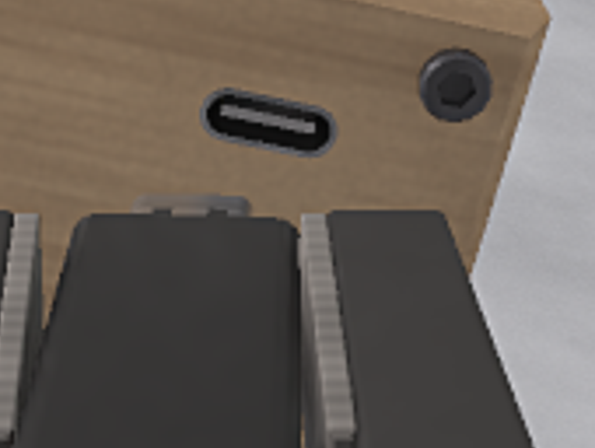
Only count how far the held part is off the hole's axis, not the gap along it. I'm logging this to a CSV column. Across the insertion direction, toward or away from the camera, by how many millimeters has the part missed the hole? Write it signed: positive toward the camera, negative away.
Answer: -4
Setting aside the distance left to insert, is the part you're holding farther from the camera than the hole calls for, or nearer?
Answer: Farther
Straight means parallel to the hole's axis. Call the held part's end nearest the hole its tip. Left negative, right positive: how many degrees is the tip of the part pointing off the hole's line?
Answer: 3°
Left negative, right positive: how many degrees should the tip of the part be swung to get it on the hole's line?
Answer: -3°
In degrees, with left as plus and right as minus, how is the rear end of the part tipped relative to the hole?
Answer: +3°
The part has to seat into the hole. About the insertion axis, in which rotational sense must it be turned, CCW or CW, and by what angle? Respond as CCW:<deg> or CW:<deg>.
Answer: CW:12
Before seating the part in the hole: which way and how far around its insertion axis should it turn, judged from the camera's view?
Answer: clockwise 12°
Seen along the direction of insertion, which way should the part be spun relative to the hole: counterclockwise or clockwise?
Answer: It should be spun clockwise.
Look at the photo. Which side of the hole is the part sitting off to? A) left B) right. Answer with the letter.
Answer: A
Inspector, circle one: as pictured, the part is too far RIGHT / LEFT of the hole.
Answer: Left
